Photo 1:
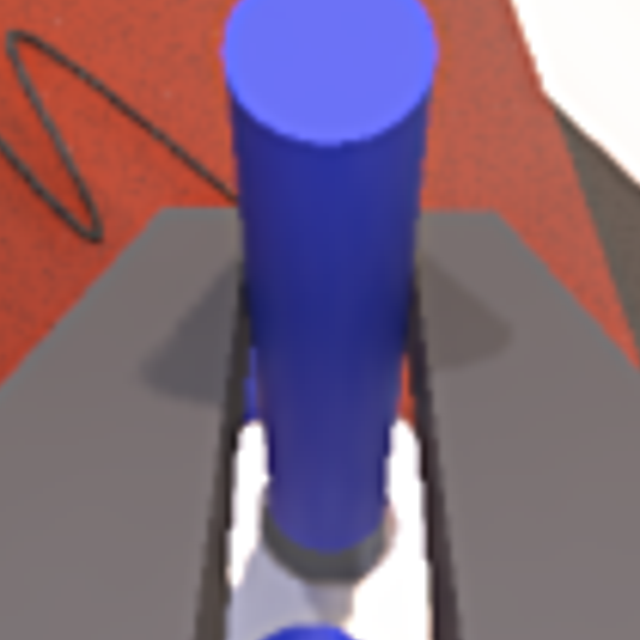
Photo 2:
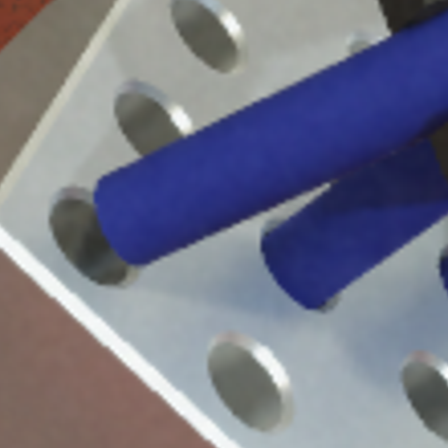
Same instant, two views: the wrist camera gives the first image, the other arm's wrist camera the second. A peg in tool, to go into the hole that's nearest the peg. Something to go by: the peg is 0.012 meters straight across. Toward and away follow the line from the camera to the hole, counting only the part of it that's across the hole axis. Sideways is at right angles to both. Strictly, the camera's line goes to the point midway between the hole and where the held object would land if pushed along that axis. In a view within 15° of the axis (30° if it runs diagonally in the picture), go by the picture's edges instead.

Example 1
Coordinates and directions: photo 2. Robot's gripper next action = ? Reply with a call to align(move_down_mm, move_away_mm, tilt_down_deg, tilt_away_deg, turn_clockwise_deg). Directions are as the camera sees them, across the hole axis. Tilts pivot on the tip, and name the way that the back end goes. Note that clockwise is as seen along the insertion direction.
align(-0.7, 0.6, -13, -7, 0)
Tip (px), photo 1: (328, 489)
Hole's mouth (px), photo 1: (327, 517)
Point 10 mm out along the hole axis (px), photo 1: (346, 468)
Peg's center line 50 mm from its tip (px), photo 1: (328, 277)
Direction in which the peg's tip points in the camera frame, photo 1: [-0.01, 0.47, 0.88]
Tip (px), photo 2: (123, 221)
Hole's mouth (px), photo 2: (95, 237)
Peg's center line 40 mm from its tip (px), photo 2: (421, 81)
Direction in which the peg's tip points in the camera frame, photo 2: [-0.76, 0.31, 0.57]
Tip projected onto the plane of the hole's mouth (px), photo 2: (96, 243)
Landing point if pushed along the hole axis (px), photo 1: (318, 513)
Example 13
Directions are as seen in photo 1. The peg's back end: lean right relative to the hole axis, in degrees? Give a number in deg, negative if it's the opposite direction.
-6
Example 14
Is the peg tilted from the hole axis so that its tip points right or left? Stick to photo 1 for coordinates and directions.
Right
